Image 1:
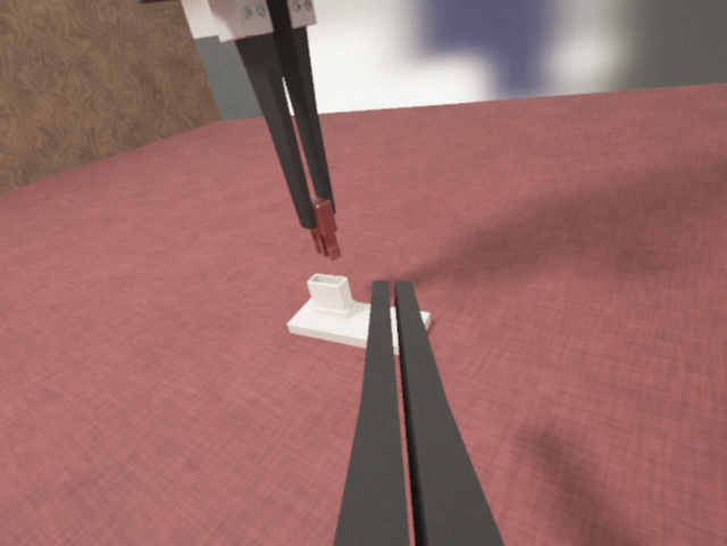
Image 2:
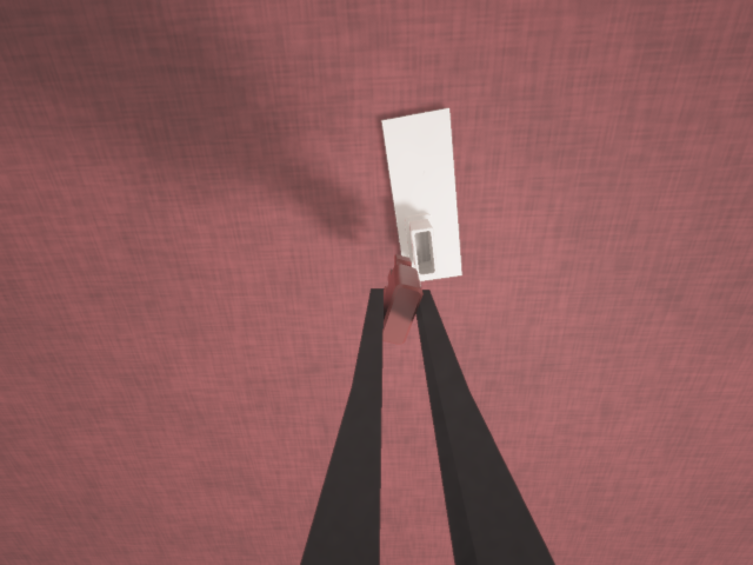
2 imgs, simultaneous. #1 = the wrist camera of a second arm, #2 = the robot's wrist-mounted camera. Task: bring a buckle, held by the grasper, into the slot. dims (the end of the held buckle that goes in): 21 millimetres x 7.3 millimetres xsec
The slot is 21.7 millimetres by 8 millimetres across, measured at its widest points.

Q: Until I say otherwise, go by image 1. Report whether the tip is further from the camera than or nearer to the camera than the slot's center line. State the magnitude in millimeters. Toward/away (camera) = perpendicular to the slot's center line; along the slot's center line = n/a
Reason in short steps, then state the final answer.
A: Image 1: tip at (329, 254), slot at (326, 279)
Image 2: tip at (396, 274), slot at (424, 253)
Let g be the gap along the axis, d the offset away from image 1's camera, and s the offset to the right in image 1
s ≈ 5.2 mm
In image 1 it looks 15.2 mm out along the axis: 0.86 g + 0.51 d - 0.01 s = 15.2
In image 2 it looks -15.3 mm across the axis (right is positive): -0.89 d - 0.45 s = -15.3
Solving: g = 9.1 mm, d = 14.6 mm
Answer: Further, 14.6 mm

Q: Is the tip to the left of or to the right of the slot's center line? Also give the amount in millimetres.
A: Right, 5.2 mm

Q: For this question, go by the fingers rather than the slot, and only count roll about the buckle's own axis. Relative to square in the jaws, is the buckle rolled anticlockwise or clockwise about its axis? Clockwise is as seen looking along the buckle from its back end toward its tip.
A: Clockwise

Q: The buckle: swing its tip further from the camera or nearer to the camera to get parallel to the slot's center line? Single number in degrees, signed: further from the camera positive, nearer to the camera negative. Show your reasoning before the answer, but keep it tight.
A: Tip at (329, 254)
30 mm back along its center line: (316, 212)
If it were straight, that would be at (318, 212)
The difference has a component of 0.4 px further from the camera
At about 0.59 px/mm, that's 0.4 / 0.59 = 0.7 mm
Its back end leans asin(0.7 / 30) = 1° that way, so its tip points nearer to the camera
Answer: +1

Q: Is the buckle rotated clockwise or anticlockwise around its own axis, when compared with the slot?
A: Clockwise

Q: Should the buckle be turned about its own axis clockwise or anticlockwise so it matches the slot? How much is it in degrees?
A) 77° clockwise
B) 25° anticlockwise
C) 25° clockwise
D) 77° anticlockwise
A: B

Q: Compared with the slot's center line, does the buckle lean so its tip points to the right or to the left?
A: Right

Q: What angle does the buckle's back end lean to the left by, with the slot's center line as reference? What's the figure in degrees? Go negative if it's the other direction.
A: +2

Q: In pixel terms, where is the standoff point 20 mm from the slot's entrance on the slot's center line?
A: (319, 252)

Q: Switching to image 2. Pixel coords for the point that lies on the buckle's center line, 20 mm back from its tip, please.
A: (398, 294)

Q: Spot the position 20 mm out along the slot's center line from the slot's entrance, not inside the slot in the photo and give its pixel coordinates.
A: (429, 268)

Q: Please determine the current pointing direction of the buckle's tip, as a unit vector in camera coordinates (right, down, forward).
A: [0.02, -0.43, 0.90]

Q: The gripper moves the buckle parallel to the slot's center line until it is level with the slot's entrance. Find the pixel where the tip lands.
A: (396, 267)

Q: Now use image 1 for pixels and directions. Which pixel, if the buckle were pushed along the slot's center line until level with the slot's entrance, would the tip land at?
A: (332, 267)

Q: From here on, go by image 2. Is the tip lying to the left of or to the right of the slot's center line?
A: Left

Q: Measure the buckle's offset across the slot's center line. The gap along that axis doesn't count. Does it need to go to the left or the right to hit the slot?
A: right

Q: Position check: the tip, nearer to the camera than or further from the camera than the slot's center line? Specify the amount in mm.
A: Further, 4.0 mm

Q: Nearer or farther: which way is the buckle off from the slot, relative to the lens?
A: Farther
